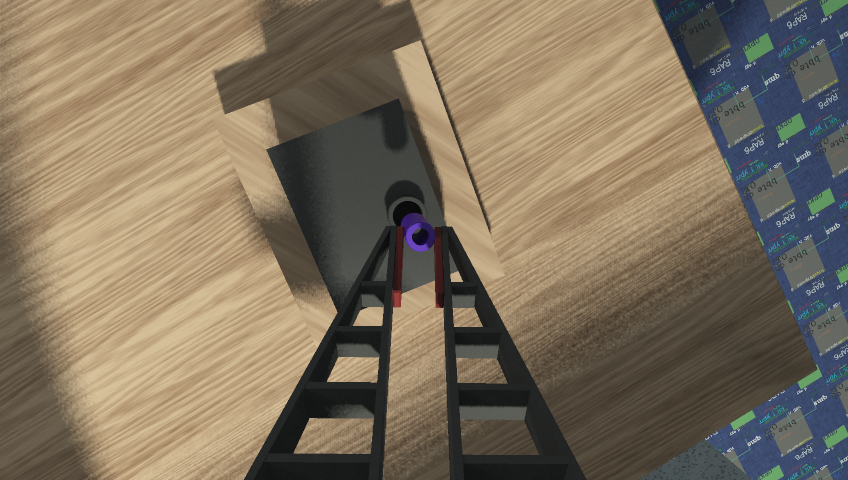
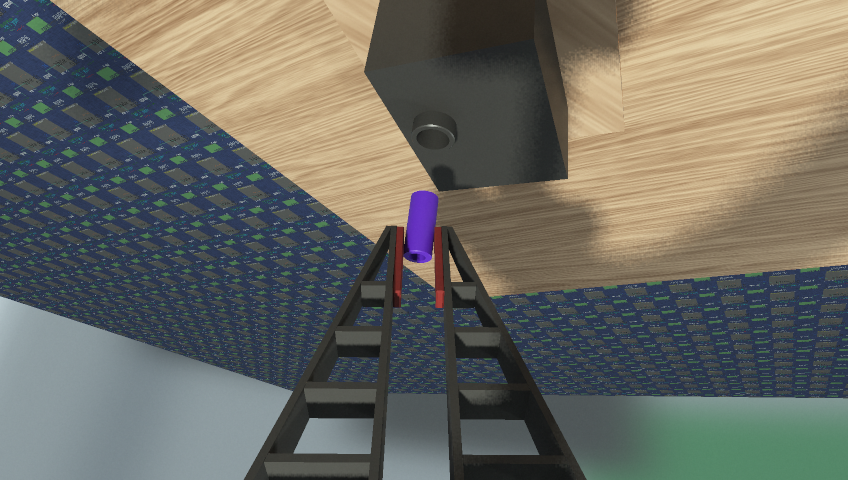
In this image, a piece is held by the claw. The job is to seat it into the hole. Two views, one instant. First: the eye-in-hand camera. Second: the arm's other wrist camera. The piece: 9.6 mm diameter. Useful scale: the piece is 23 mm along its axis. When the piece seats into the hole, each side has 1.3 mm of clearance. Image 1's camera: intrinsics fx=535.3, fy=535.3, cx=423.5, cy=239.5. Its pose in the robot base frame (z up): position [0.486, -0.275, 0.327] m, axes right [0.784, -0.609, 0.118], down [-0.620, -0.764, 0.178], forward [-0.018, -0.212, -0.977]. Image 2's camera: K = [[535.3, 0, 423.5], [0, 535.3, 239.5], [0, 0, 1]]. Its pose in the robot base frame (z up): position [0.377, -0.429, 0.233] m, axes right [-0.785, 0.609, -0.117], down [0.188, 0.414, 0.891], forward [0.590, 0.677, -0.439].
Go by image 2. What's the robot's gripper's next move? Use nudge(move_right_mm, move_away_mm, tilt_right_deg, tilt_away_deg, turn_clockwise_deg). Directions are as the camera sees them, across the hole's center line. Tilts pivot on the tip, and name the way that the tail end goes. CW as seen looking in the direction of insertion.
nudge(0.0, 0.3, 0, 0, 0)
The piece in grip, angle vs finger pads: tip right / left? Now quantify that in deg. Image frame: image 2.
right, 6.1 degrees
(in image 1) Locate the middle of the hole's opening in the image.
(407, 215)
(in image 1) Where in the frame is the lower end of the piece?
(414, 226)
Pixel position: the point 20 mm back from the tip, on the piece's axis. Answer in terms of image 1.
(419, 235)
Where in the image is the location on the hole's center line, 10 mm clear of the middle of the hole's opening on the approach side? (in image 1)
(410, 219)
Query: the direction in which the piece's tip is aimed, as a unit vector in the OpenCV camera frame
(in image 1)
[-0.11, -0.18, 0.98]
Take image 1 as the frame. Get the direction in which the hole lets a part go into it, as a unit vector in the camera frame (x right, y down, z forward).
[-0.12, -0.18, 0.98]
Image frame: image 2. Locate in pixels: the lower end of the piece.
(424, 197)
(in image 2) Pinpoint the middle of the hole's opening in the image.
(432, 139)
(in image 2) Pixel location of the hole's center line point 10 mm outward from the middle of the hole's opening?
(429, 162)
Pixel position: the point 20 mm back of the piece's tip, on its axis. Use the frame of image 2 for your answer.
(418, 250)
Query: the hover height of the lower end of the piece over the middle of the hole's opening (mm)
25.0 mm
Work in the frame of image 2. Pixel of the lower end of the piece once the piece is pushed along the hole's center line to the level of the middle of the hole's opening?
(432, 139)
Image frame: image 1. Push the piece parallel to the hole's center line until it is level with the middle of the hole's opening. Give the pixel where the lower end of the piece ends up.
(407, 216)
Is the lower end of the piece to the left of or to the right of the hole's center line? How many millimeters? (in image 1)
0.0 mm
